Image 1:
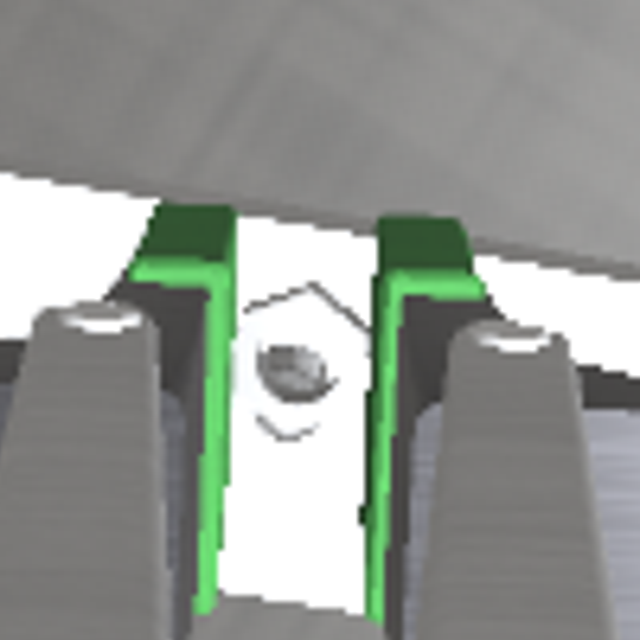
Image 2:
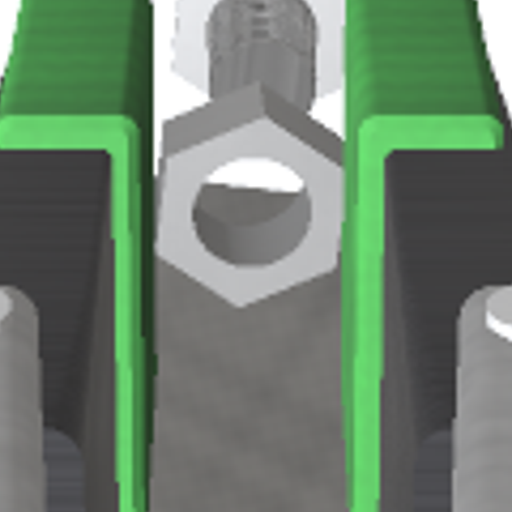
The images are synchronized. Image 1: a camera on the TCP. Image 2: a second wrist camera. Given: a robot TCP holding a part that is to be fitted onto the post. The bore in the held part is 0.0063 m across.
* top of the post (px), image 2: (262, 90)
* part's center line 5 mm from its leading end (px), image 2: (252, 212)
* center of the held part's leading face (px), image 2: (245, 173)
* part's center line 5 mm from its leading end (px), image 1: (298, 363)
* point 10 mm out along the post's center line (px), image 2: (263, 162)
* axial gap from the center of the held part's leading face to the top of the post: 1 mm
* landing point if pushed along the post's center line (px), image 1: (303, 347)
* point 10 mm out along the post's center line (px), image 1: (287, 441)

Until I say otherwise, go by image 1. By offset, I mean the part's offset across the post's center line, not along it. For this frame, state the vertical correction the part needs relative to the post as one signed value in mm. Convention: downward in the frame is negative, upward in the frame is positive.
-5 mm

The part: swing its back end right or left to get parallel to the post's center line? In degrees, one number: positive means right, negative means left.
4
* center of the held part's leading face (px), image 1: (303, 349)

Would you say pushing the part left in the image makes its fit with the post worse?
No

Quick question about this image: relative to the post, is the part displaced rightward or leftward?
It's displaced rightward.
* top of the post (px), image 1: (289, 406)
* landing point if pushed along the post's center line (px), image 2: (245, 169)
